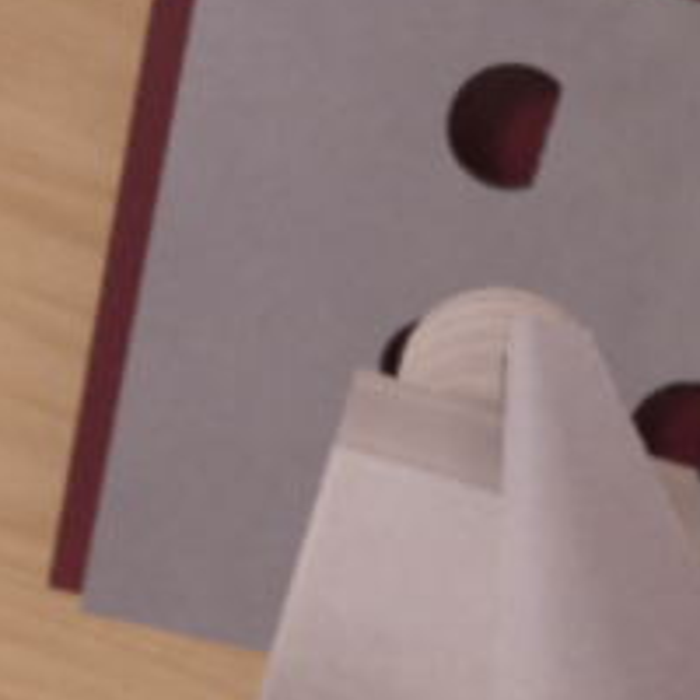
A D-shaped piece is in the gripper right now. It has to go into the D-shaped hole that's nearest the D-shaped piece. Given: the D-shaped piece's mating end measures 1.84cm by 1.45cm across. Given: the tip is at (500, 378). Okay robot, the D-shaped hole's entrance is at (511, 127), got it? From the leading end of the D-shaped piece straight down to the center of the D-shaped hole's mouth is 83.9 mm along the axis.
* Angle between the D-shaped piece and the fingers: 5 deg

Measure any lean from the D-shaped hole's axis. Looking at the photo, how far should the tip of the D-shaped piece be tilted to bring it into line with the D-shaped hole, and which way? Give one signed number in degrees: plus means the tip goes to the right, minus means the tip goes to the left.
-4°

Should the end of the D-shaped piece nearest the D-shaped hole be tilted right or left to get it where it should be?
left
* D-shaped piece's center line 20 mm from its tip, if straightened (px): (502, 484)

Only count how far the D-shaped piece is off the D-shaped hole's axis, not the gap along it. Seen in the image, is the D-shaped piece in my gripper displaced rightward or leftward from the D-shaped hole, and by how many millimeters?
Leftward, 2.3 mm
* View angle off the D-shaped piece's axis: 29 deg
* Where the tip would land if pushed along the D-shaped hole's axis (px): (495, 127)
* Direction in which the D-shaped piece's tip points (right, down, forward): [0.07, -0.49, 0.87]

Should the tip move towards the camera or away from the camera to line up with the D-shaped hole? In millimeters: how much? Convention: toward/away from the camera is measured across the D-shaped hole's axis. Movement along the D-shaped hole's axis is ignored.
Away, 0.1 mm
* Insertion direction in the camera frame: [0.00, -0.44, 0.90]

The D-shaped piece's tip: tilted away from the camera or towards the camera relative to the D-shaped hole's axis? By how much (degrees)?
Towards, 3 deg

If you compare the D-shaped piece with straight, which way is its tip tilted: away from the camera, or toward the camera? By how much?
Toward the camera, 3 degrees
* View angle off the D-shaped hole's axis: 16 deg
